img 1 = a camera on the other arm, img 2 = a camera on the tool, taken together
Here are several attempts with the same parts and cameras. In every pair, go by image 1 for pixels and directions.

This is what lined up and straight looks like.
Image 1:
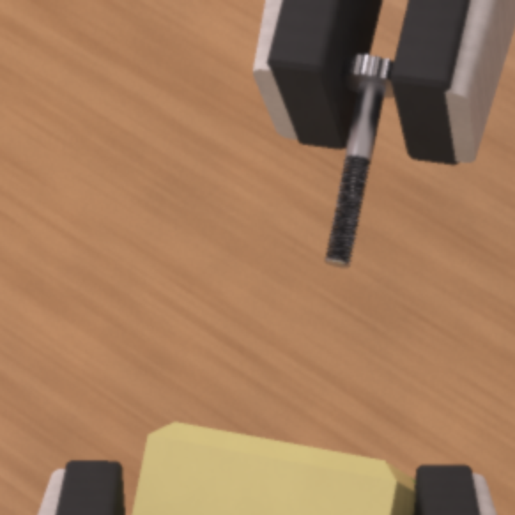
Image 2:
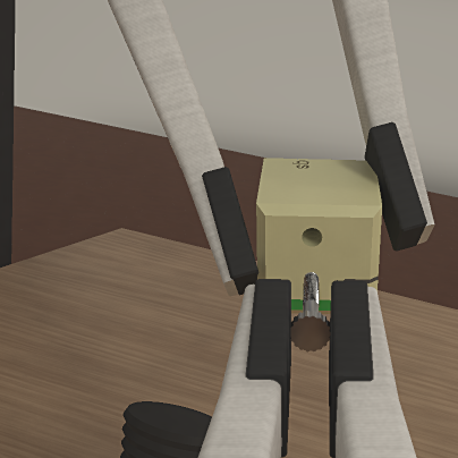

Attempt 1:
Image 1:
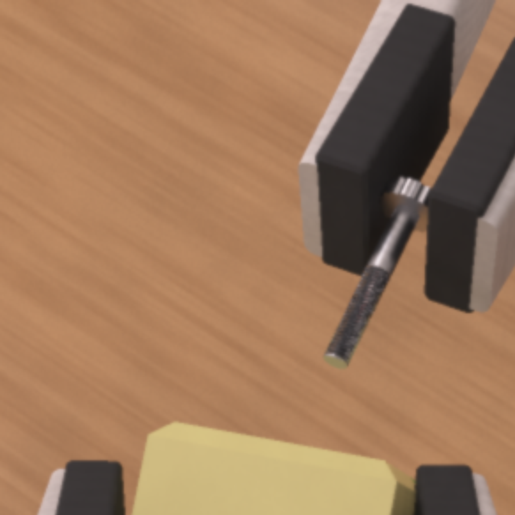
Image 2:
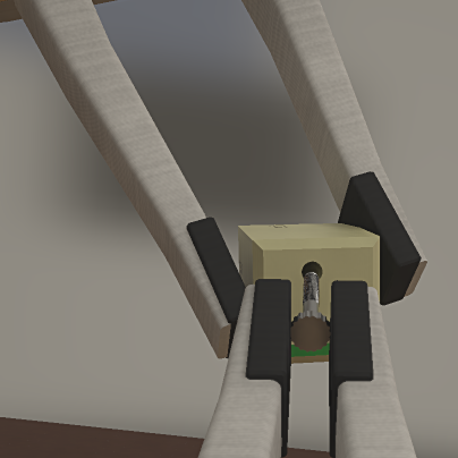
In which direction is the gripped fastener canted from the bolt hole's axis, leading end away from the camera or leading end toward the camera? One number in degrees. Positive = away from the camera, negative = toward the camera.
-15
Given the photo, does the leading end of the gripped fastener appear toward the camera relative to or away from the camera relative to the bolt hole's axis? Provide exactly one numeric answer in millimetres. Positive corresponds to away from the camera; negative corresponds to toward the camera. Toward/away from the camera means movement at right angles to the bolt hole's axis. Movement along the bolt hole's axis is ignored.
-1
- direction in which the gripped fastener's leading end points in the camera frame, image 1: [-0.42, 0.87, -0.27]
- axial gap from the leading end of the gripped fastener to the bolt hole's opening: 10 mm

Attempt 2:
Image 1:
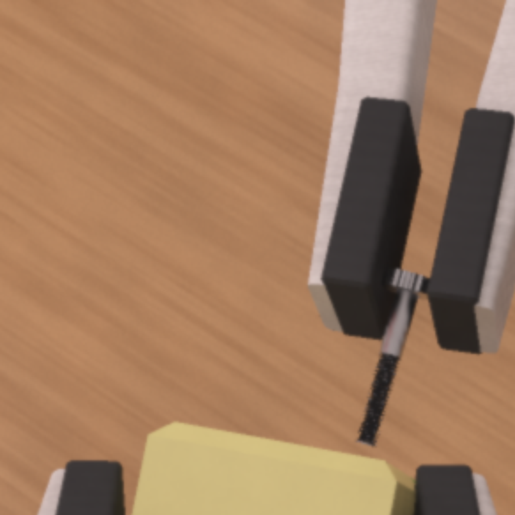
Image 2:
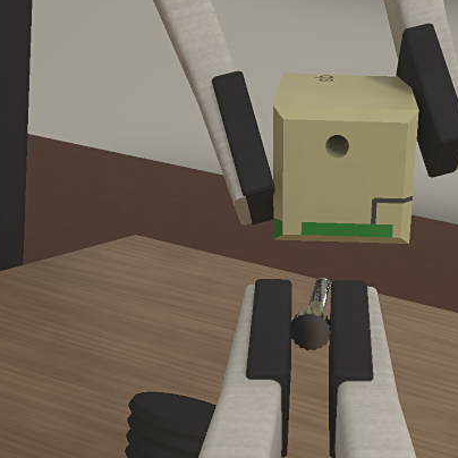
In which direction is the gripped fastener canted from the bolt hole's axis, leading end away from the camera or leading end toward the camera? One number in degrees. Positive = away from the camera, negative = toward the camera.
+3
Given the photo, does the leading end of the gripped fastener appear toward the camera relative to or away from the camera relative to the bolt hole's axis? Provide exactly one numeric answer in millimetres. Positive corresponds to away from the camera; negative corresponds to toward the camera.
+25
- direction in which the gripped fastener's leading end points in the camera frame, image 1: [-0.27, 0.96, 0.03]
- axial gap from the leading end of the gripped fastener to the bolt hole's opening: 4 mm

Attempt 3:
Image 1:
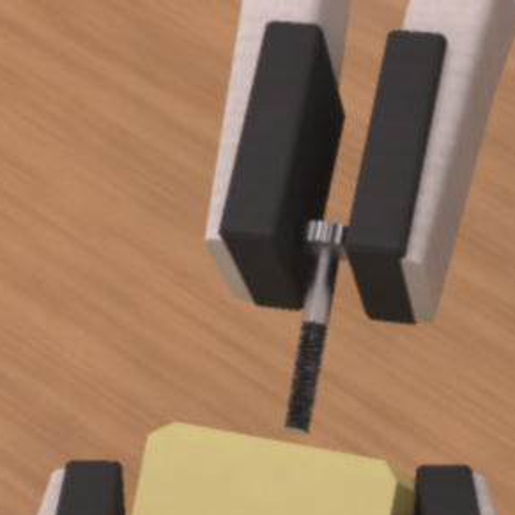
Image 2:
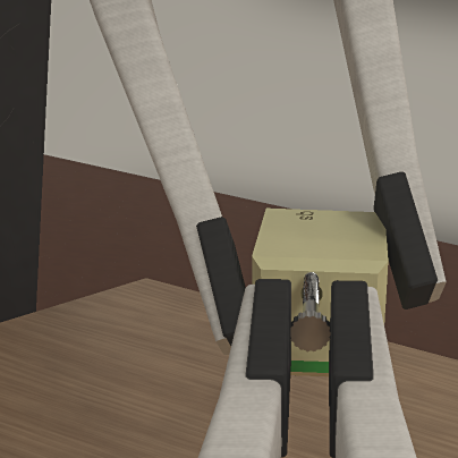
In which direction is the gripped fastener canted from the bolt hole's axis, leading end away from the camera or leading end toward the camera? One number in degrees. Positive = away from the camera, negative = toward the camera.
-4
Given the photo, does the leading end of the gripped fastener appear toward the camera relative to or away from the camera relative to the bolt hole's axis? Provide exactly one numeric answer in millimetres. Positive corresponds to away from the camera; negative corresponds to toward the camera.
-4
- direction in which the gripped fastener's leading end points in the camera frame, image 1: [-0.17, 0.98, -0.08]
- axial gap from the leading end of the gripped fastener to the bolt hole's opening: 1 mm
